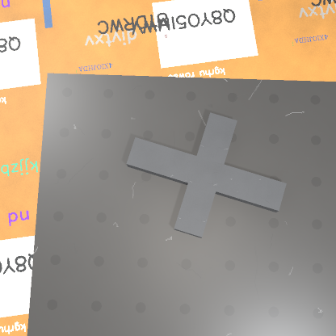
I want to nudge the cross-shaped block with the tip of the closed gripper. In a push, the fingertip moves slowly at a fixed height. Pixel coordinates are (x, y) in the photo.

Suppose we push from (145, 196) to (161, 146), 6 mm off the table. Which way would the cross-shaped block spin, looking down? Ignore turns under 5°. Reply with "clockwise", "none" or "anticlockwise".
clockwise
